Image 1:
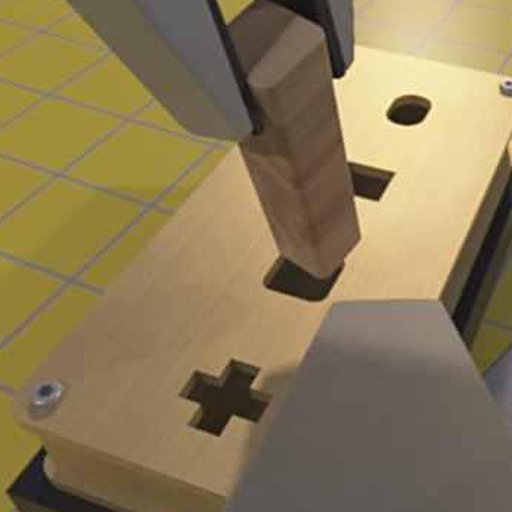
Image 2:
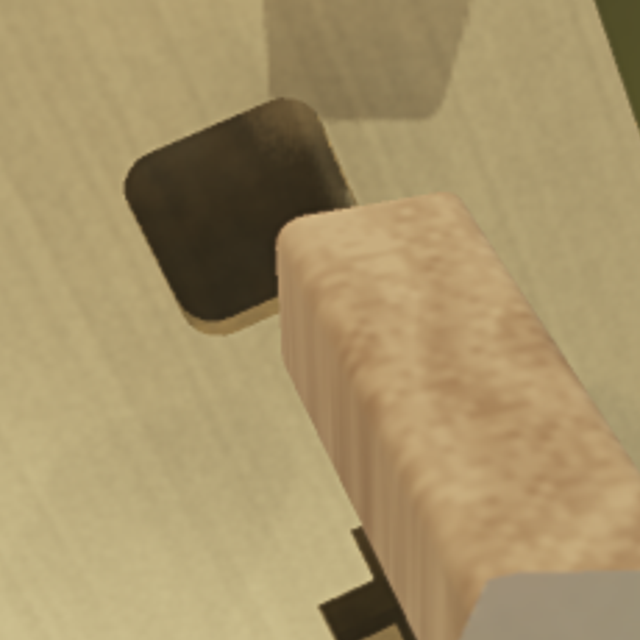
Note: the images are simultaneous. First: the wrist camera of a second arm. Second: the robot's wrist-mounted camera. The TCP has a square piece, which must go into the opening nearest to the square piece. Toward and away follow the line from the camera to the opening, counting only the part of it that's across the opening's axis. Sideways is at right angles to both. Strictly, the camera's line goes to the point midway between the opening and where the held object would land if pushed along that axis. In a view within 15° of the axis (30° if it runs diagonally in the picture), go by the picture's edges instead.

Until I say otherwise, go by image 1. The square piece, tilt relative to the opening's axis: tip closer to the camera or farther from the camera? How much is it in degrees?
Farther, 16°

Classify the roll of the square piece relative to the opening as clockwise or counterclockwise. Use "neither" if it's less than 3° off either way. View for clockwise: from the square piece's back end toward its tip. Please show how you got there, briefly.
Across its tip, its midline runs from (301, 264) to (338, 222)
Matched to the opening, that would run from (308, 268) to (331, 219)
So it's rolled about 17° clockwise
Final answer: Clockwise

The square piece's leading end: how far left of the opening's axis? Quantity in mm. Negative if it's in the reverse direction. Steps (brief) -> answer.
Tip at (320, 243), opening at (304, 272)
Gap along the axis ≈ 11.5 mm
Pushed straight in, it lands at (322, 288)
Its miss has a component of 16.8 px right
Scale that way ≈ 5.26 px/mm
Offset = 16.8 / 5.26 = 3.2 mm
Final answer: -3.2

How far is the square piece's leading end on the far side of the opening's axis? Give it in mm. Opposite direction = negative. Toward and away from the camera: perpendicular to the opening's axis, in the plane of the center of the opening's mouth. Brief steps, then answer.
Image 1: tip at (320, 243), opening at (304, 272)
Image 2: tip at (370, 280), opening at (251, 219)
Let g be the gap along the axis, d the offset away from image 1's camera, and s the offset to the right in image 1
s ≈ 3.2 mm
In image 1 it looks 5.0 mm out along the axis: 0.71 g + 0.7 d - 0.01 s = 5.0
In image 2 it looks 6.2 mm out along the axis: 0.32 g - 0.85 d - 0.4 s = 6.2
Solving: g = 11.5 mm, d = -4.5 mm
Final answer: -4.5

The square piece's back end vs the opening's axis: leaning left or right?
Left

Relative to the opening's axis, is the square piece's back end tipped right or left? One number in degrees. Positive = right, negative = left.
-7
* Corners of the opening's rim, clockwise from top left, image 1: (288, 242), (349, 259), (322, 305), (257, 286)
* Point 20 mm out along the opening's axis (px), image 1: (298, 191)
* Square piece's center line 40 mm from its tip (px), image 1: (276, 90)
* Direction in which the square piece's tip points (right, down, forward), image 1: [0.06, 0.47, 0.88]
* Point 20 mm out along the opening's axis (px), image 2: (304, 326)
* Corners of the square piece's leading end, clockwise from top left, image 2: (281, 222), (455, 191), (452, 332), (288, 366)
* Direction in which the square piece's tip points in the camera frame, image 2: [-0.41, -0.62, 0.67]
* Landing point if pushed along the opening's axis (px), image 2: (335, 223)
